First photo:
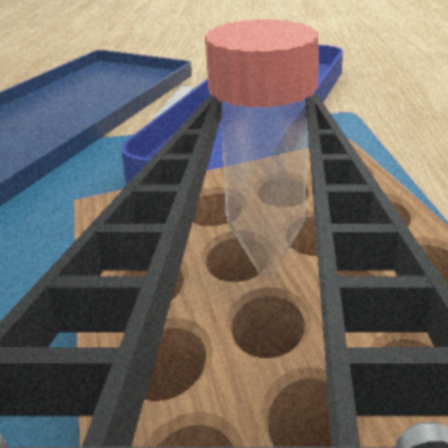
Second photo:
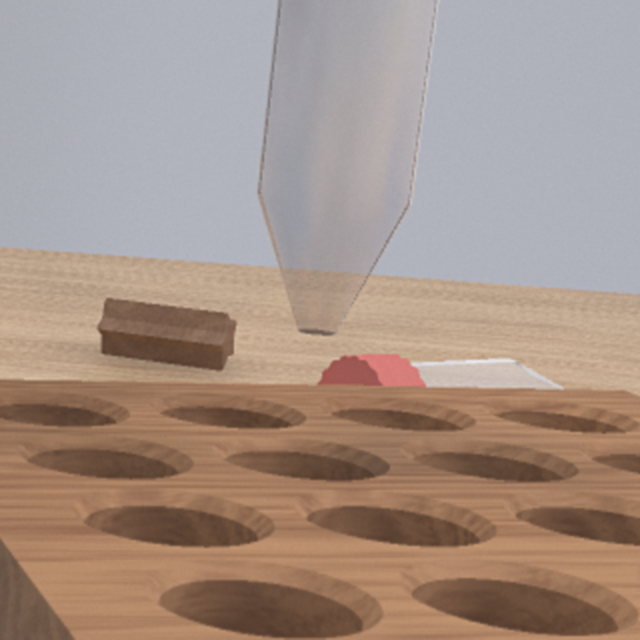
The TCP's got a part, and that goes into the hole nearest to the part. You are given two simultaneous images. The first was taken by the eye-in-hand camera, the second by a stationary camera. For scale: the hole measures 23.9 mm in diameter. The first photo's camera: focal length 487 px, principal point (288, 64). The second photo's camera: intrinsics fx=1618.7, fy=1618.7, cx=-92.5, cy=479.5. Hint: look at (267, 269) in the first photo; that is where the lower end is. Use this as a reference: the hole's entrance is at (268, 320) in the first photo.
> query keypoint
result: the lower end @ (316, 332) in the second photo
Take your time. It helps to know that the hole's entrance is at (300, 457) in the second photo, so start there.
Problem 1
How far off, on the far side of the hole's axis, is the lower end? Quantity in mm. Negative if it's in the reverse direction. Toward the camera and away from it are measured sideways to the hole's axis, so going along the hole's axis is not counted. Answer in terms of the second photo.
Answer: -0.2

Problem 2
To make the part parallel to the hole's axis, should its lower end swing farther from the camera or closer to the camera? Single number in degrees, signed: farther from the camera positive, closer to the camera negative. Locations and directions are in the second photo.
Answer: 0

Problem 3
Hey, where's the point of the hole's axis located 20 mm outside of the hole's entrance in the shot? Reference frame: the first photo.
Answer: (267, 271)

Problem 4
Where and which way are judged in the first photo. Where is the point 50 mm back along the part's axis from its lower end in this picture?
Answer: (264, 124)

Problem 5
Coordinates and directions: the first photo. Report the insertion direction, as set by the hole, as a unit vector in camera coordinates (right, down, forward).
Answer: [0.00, 0.94, 0.34]

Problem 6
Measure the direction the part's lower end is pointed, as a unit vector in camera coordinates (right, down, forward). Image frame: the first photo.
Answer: [0.00, 0.94, 0.34]

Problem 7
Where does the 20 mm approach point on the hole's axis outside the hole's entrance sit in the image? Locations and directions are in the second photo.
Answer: (315, 334)

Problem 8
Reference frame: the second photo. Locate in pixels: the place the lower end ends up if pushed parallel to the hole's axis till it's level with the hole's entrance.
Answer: (301, 457)

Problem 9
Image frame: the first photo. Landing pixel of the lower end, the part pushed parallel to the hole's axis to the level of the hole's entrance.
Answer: (268, 320)
